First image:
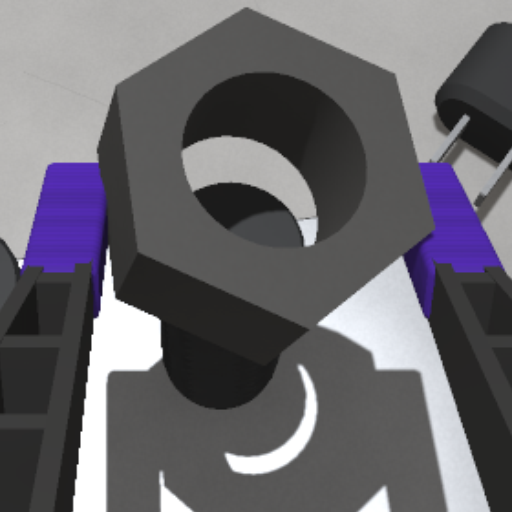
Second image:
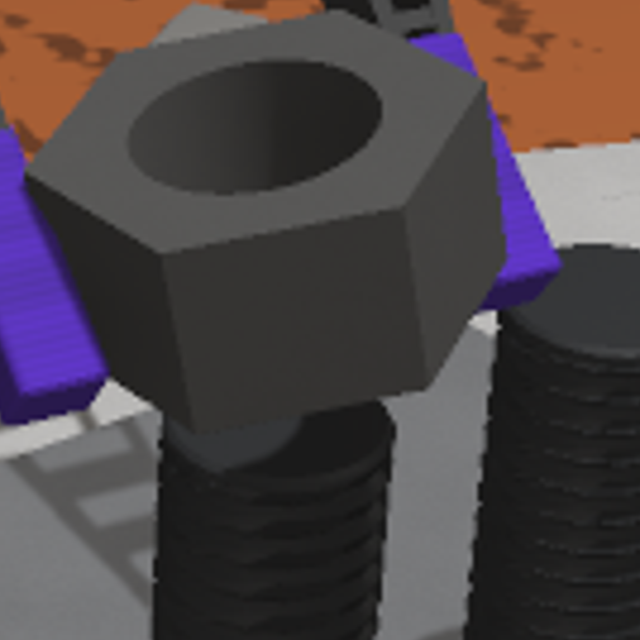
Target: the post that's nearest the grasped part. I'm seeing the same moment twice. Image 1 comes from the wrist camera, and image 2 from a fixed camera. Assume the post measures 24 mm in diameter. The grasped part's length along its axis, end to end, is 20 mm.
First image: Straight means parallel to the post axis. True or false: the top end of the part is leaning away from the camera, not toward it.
False
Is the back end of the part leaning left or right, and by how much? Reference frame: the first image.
Right, 11.5°
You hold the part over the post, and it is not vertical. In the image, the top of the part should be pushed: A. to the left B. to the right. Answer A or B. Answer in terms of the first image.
A
